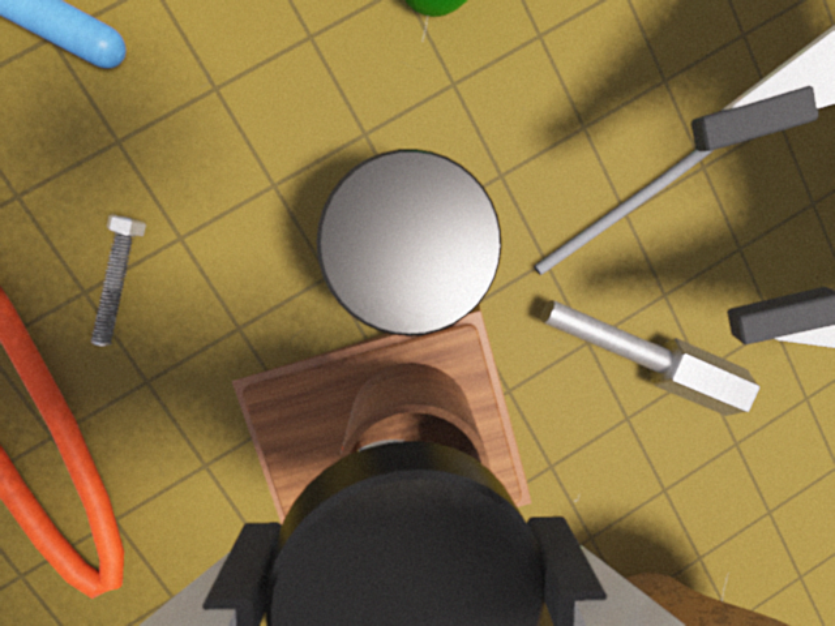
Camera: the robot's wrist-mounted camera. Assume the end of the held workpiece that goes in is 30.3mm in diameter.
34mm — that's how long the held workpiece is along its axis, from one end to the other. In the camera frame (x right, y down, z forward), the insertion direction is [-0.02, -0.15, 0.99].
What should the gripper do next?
Swing the held workpiece's back end 6° left, pivoting on its leading end. Shift the held workpiece 5 mm right. Then push it straight in.

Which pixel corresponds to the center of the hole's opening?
[414, 478]

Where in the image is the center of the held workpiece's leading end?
[390, 494]

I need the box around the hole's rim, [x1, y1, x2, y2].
[344, 412, 482, 542]

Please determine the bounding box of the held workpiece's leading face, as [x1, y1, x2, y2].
[332, 439, 446, 547]

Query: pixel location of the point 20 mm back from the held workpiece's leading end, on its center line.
[401, 552]

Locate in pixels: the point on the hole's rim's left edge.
[344, 479]

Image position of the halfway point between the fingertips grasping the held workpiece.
[405, 537]

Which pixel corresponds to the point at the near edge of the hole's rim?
[414, 412]

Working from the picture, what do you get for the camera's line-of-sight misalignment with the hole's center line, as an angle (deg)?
27

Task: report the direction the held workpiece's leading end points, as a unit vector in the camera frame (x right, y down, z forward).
[-0.14, -0.16, 0.98]

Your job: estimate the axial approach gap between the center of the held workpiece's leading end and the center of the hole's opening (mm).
7

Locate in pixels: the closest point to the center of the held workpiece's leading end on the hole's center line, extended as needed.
[414, 493]

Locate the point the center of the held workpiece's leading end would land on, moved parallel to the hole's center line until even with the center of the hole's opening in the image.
[391, 479]

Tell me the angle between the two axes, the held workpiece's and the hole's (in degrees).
6
